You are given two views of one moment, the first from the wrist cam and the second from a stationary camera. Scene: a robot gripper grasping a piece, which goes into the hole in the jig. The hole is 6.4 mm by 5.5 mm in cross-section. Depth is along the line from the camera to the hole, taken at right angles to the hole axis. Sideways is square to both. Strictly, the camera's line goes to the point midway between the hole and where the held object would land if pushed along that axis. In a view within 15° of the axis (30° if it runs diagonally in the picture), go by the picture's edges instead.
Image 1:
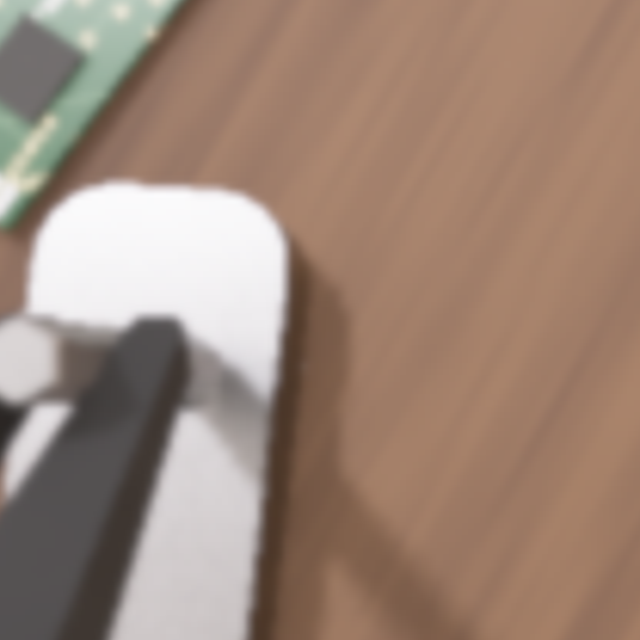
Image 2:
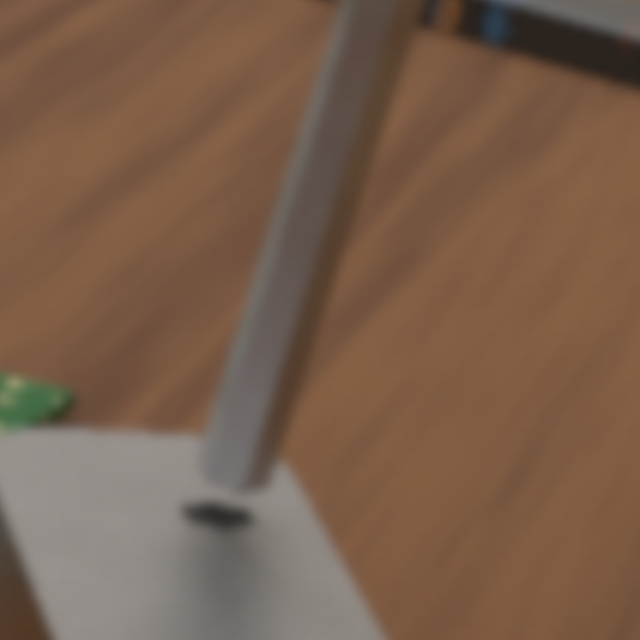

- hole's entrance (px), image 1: (191, 379)
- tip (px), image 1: (193, 365)
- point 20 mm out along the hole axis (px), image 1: (122, 352)
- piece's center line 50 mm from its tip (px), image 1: (69, 362)
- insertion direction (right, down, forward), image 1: [0.10, 0.18, 0.98]
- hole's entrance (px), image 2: (218, 515)
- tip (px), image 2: (231, 478)
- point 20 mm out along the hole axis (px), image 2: (253, 266)
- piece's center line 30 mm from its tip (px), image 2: (343, 124)
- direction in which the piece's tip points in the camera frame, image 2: [-0.31, 0.91, 0.27]
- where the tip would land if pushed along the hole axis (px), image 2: (226, 510)
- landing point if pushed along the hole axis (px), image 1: (201, 369)

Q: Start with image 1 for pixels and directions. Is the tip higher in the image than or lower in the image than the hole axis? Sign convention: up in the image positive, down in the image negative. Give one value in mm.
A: +1.3

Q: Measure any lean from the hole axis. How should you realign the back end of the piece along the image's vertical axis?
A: Tilt it up

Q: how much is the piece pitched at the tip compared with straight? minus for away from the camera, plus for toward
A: -9°

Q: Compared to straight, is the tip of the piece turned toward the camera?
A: No
